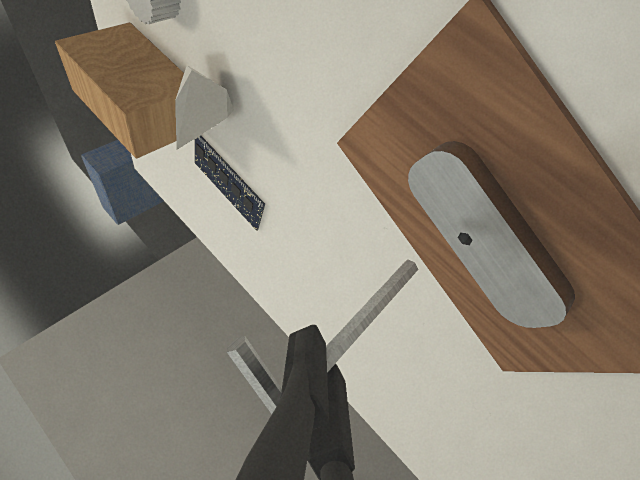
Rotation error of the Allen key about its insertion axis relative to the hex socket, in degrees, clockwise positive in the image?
+16.4

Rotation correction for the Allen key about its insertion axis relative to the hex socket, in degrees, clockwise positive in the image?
-16.4

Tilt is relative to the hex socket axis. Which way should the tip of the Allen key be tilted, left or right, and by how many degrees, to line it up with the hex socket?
Right, 2.5 degrees

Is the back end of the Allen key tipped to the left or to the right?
right

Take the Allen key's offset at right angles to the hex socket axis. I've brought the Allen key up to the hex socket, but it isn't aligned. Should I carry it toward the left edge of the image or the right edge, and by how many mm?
The right edge, 6.7 mm
